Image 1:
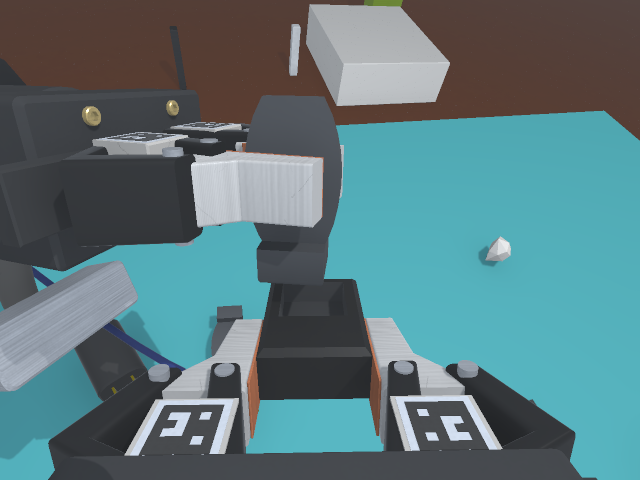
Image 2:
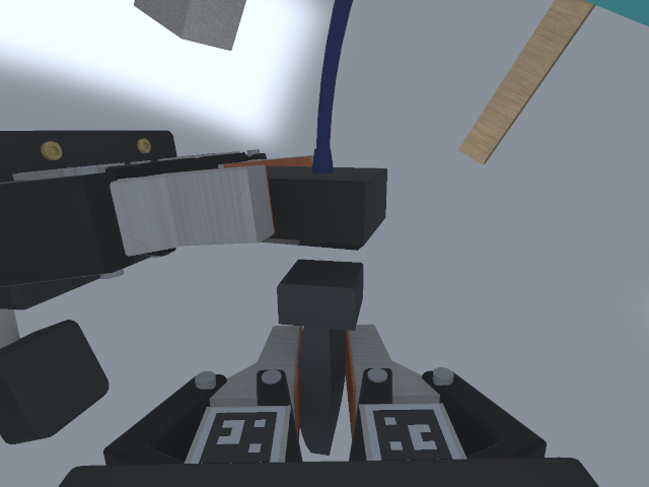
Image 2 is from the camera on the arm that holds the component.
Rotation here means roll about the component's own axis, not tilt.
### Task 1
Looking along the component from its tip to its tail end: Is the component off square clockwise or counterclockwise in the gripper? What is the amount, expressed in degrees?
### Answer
clockwise, 12 deg

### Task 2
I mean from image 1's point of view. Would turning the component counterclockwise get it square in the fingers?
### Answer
no

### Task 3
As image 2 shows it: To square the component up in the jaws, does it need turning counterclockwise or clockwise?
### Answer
counterclockwise

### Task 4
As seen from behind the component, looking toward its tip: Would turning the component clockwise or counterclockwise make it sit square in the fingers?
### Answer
clockwise
